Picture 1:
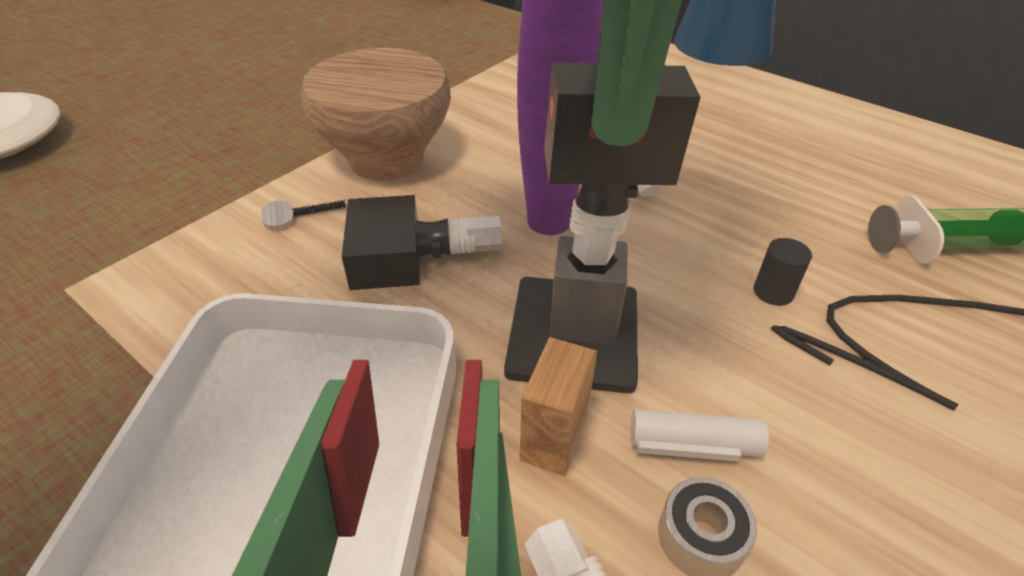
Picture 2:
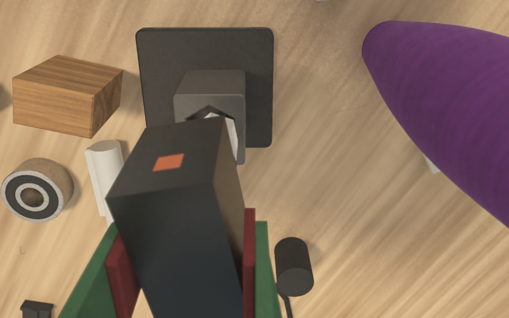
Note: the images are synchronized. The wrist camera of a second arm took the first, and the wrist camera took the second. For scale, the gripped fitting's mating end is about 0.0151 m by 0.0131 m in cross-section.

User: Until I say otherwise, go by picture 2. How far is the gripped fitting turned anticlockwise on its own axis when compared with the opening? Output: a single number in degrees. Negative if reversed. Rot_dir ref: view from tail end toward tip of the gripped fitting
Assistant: 10
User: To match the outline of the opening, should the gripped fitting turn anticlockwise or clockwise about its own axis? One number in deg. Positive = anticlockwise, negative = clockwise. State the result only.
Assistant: -10
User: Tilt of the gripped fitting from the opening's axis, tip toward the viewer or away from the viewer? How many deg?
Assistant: Toward, 2°
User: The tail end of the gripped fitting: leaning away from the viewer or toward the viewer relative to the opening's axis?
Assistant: Away
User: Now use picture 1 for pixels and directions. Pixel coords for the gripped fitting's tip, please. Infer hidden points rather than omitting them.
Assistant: (593, 253)
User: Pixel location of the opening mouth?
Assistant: (592, 257)
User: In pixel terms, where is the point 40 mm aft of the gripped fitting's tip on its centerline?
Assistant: (610, 157)
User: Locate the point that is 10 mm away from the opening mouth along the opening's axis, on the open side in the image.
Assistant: (594, 236)
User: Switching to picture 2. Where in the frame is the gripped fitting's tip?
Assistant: (216, 132)
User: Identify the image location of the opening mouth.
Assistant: (210, 131)
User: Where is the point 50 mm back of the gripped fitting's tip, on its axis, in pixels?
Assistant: (197, 225)
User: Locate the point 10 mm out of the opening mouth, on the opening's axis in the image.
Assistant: (207, 143)
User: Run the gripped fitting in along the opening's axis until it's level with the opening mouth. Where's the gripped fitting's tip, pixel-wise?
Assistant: (216, 132)
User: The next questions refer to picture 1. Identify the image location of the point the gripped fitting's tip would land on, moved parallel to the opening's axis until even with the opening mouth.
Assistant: (592, 254)
